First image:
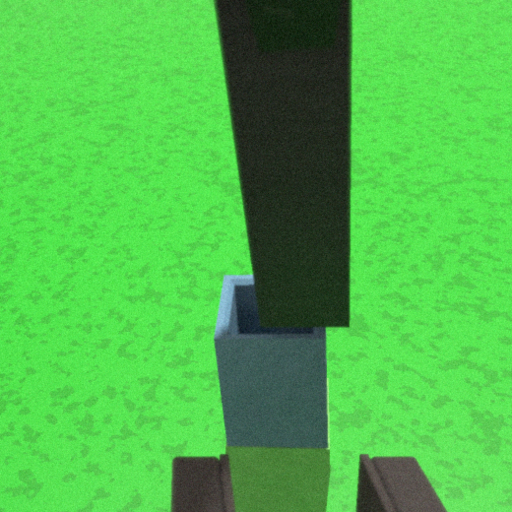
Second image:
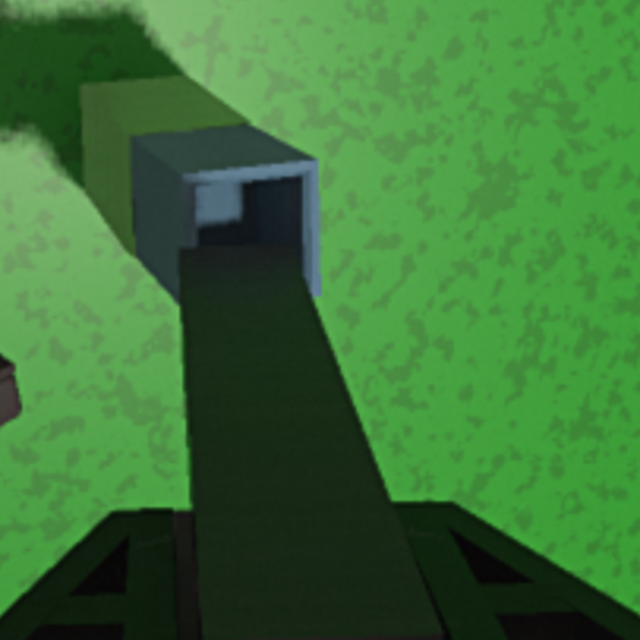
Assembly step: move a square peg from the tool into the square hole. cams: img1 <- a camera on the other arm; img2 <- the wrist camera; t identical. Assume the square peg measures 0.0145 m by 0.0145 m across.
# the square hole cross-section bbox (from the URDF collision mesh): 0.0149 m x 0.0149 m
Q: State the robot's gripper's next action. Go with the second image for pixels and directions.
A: Tilt the square peg's rear end 15° right, pivoting on its tip. Shift the square peg 4.3 mm right and 6.4 mm up in the image. Then push it straight in.
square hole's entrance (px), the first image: (271, 304)
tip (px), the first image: (305, 292)
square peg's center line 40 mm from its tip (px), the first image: (293, 102)
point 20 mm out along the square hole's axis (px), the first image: (265, 208)
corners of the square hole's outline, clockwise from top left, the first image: (234, 281), (313, 280), (313, 330), (226, 331)
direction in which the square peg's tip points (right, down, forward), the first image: [0.16, 0.63, 0.76]
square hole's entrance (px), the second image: (252, 236)
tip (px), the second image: (236, 299)
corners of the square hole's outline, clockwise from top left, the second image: (196, 188), (304, 176), (306, 283), (201, 297)
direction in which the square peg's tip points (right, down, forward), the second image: [0.02, -0.19, 0.98]
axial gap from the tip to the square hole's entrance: 6.0 mm
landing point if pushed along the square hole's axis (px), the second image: (221, 285)
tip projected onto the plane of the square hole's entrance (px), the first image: (306, 320)
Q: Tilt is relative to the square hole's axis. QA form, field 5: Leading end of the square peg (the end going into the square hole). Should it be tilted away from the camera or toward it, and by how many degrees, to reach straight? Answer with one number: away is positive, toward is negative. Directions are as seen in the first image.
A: -15°
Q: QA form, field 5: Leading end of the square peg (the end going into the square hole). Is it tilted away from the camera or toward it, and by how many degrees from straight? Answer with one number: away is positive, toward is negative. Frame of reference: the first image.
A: 15°
